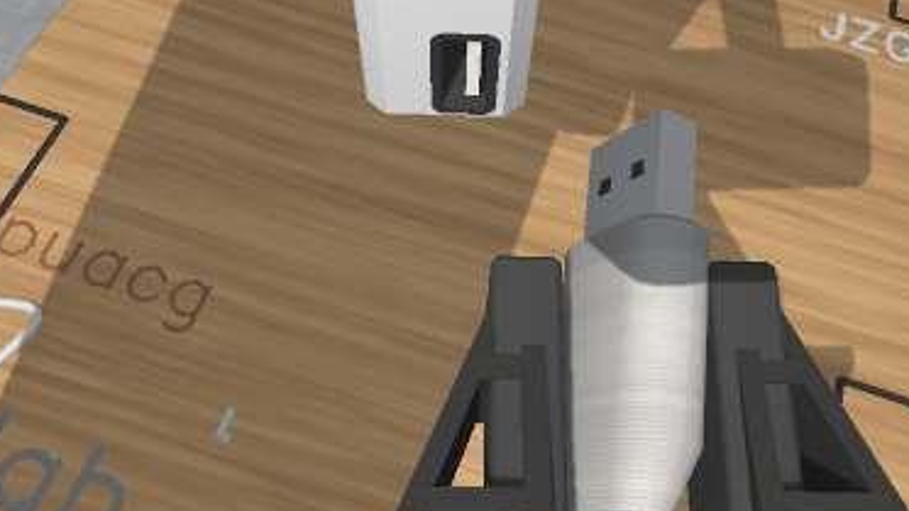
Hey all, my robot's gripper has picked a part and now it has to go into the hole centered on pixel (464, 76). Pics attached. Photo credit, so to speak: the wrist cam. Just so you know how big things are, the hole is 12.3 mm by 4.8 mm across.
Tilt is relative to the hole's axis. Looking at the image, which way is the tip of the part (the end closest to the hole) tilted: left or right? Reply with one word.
right
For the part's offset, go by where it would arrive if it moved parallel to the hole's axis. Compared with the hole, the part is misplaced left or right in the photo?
Right
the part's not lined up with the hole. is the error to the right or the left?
to the right
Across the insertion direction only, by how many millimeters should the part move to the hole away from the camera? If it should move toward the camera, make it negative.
-4.4 mm
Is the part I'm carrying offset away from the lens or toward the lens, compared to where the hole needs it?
It's offset away from the lens.
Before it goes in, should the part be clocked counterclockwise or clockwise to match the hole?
counterclockwise
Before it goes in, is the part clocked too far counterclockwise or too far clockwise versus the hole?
clockwise
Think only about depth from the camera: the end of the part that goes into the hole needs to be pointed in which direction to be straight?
Away from the camera
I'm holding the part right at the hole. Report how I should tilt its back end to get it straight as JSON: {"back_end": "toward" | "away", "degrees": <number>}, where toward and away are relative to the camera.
{"back_end": "toward", "degrees": 2}
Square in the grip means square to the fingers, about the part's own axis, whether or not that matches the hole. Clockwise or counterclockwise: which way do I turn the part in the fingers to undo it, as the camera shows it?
counterclockwise
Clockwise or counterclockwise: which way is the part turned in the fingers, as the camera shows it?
clockwise
